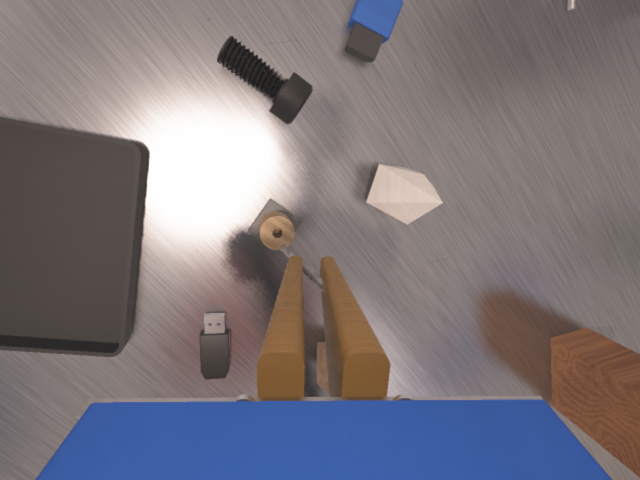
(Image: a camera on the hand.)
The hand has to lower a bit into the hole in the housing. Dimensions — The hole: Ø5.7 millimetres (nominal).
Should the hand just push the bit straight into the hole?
No. Swing the bit's tail end 14° left and 6° up in the image, pivoting on its leading end. Shift the bit 2.7 mm left and 7.9 mm up in the image. Then push it straight in.
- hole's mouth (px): (277,233)
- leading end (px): (282,247)
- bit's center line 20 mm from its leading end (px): (295,259)
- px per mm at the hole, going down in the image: 1.8
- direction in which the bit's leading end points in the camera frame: [-0.42, -0.30, 0.86]
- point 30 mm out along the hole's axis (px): (282,245)
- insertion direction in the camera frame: [-0.19, -0.22, 0.96]
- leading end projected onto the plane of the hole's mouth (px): (282,246)
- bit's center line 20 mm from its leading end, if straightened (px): (286,256)
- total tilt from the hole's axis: 15°
